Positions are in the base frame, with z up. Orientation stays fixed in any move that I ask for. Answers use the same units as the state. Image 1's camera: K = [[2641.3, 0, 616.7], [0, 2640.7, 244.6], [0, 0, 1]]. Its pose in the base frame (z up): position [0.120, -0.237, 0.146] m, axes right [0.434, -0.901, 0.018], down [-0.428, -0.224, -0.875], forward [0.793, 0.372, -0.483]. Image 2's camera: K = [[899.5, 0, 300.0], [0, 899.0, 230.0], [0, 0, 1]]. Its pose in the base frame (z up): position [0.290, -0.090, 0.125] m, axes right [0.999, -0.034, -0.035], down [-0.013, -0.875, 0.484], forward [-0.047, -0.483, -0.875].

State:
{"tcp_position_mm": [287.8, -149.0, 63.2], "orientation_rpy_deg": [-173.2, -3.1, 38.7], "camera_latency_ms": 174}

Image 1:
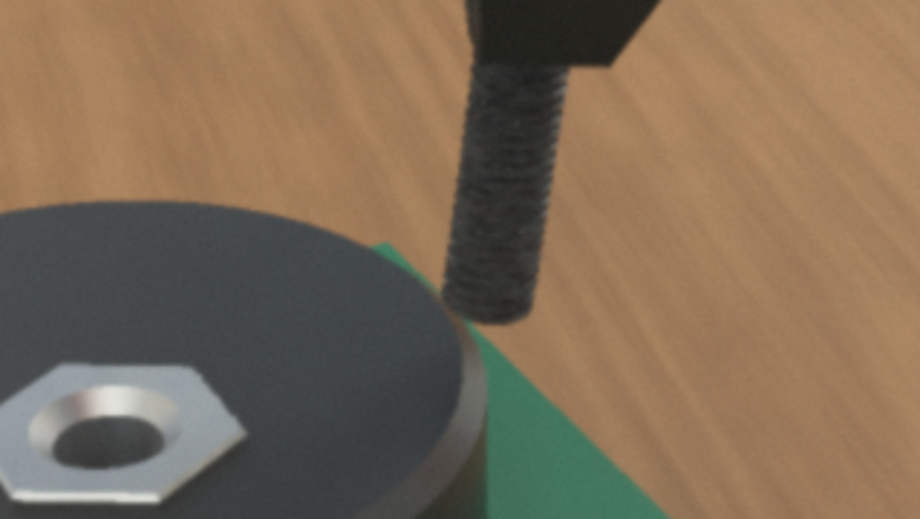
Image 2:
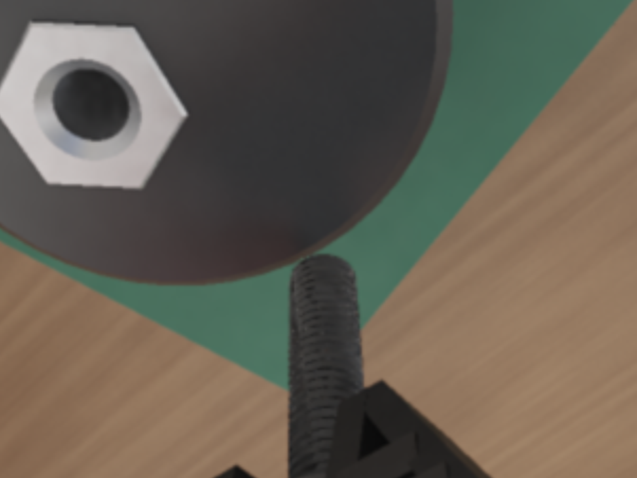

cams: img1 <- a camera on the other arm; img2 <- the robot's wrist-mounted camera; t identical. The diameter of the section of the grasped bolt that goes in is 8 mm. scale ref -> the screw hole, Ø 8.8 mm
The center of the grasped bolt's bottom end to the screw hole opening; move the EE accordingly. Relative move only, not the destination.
[-25.8, 20.2, -3.5]
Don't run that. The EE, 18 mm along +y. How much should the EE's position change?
[0.0, 18.0, 0.0]
